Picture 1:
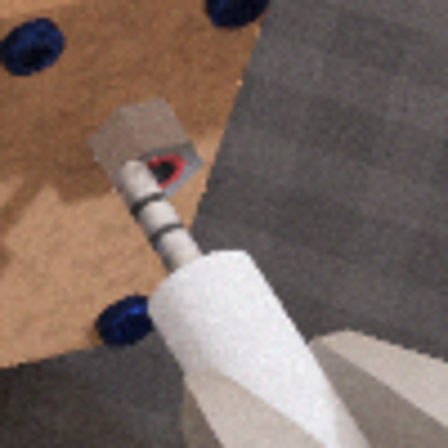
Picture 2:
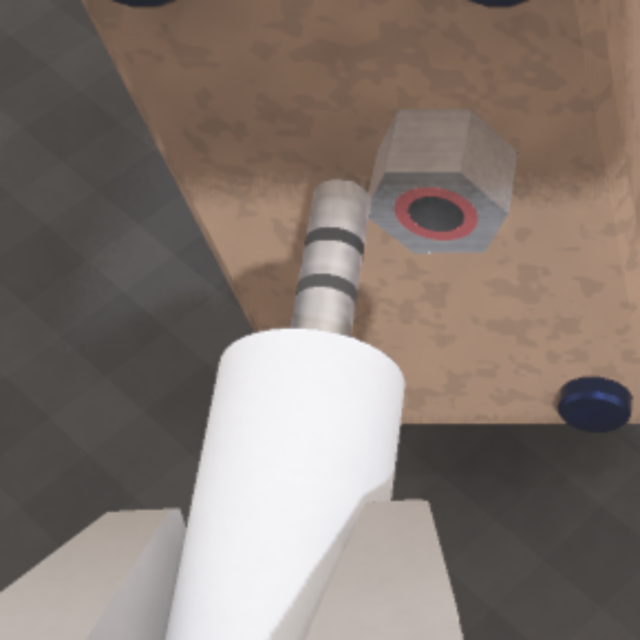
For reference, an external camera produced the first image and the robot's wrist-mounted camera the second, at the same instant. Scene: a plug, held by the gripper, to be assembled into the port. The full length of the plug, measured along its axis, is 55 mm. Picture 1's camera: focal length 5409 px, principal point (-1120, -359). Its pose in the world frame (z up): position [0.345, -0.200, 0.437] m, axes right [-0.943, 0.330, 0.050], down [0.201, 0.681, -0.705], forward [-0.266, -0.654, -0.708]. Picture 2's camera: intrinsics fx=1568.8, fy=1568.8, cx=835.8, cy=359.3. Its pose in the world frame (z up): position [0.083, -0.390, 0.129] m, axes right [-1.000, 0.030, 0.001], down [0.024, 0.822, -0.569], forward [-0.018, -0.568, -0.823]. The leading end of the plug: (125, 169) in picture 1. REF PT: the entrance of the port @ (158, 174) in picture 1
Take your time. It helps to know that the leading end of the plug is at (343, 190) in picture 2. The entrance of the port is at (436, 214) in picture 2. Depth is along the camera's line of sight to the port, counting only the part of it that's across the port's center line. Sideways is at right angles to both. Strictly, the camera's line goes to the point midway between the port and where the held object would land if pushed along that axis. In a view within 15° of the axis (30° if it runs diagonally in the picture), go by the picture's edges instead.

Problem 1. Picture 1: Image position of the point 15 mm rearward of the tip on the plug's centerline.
(205, 295)

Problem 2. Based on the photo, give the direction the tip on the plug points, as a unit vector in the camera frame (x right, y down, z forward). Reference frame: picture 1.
[-0.34, -0.71, 0.62]

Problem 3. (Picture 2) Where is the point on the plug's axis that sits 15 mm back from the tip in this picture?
(311, 392)

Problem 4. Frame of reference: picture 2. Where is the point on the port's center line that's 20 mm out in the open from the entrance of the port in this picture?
(387, 475)

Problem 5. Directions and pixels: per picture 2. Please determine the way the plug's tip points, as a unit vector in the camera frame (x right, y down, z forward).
[-0.04, -0.84, 0.53]

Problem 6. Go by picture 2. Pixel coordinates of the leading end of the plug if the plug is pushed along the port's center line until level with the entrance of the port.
(346, 176)

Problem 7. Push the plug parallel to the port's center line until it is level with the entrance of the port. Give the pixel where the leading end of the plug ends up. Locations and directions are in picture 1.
(119, 159)

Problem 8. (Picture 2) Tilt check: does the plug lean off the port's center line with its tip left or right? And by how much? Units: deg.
3 degrees left

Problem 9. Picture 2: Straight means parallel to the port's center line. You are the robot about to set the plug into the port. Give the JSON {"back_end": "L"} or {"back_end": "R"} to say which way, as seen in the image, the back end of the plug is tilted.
{"back_end": "R"}

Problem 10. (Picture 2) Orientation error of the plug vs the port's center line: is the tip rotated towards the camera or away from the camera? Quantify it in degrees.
1 degree towards

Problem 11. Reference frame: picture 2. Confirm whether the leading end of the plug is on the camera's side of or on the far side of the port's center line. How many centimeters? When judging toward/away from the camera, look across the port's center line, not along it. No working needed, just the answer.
0.18 cm to the camera's side

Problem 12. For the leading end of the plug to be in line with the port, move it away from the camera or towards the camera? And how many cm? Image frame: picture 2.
0.18 cm away
